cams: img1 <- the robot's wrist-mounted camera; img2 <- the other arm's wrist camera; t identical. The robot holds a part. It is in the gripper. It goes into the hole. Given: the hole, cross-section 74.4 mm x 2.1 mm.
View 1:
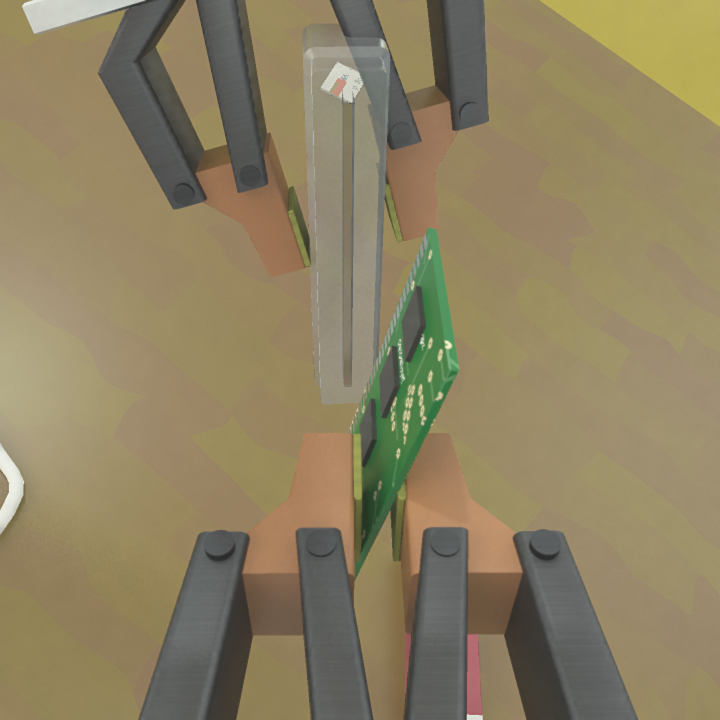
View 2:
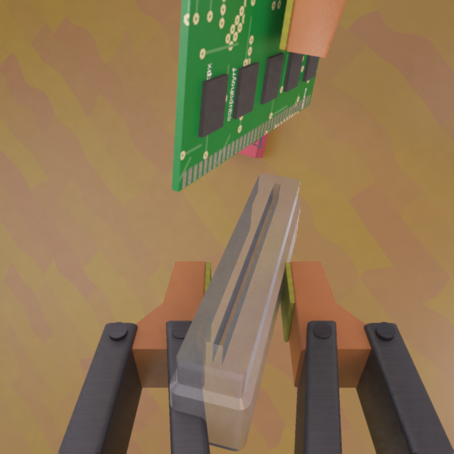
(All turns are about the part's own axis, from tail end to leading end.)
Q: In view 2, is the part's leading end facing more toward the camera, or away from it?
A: away
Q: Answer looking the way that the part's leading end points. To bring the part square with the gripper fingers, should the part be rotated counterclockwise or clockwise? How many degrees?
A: 15 deg counterclockwise
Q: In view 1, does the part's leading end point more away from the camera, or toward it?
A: away
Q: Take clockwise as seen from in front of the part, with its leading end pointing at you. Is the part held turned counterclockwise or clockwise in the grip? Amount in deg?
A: 15 deg counterclockwise
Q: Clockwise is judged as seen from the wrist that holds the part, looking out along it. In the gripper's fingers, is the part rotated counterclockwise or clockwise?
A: clockwise
